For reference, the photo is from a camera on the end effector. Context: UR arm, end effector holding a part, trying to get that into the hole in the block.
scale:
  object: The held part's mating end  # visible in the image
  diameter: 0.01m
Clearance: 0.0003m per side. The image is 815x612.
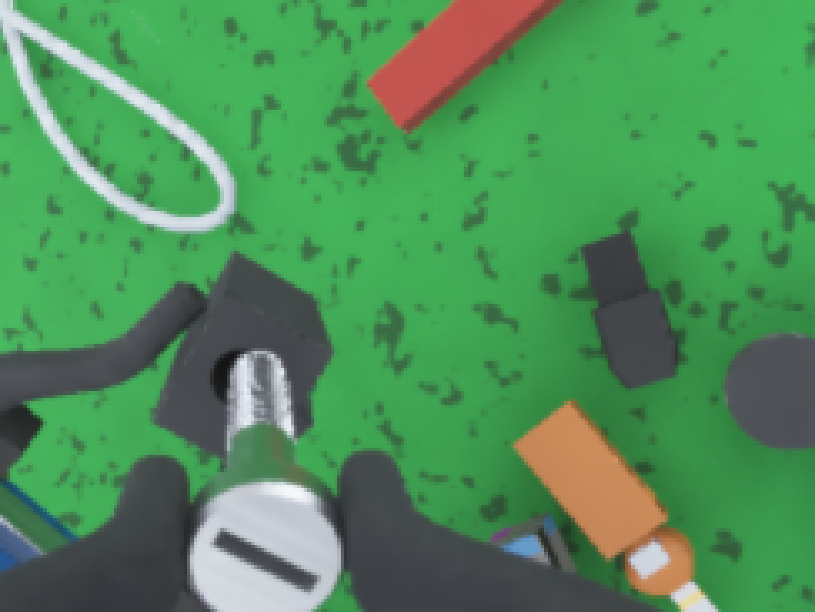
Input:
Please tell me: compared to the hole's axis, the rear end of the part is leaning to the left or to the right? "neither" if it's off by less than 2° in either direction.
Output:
neither

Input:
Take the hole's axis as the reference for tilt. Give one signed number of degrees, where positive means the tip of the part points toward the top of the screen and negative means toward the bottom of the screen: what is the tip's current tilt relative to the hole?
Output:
5

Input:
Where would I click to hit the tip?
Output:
(258, 376)

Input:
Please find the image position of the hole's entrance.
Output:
(241, 378)

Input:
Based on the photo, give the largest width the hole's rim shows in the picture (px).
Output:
61 px

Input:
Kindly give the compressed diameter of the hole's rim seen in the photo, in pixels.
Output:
58 px

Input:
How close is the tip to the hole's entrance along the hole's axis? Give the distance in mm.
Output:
1 mm

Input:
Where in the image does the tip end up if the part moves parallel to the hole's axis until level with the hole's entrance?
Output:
(258, 375)
